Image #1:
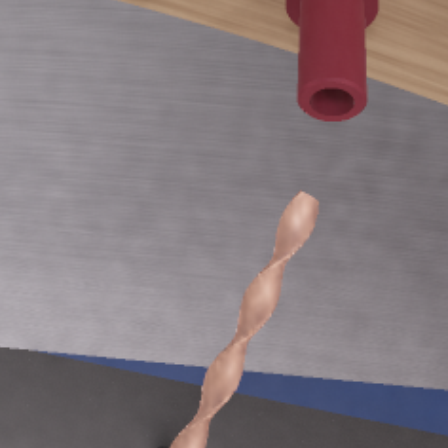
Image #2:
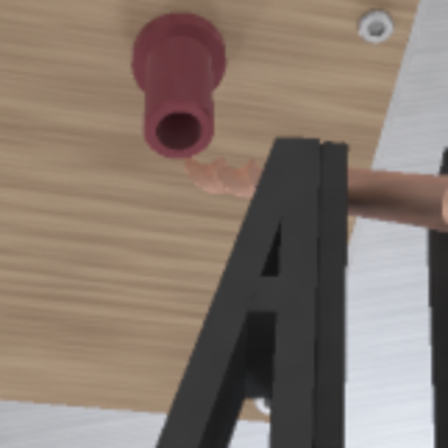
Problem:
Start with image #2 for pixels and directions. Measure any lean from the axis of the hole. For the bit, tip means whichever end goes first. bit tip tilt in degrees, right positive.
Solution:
-18

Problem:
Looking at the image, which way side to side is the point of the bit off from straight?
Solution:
Left

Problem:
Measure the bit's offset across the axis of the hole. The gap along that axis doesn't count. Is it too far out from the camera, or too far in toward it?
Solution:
Too far in toward the camera, 2 mm.

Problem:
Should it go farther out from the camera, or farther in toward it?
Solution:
Farther out from the camera, 2 mm.

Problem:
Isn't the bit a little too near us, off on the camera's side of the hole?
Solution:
Yes

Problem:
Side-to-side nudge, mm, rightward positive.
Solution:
-2 mm

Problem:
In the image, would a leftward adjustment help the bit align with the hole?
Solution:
Yes

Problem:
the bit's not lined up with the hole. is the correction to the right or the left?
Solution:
to the left

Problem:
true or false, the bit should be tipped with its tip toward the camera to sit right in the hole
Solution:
true
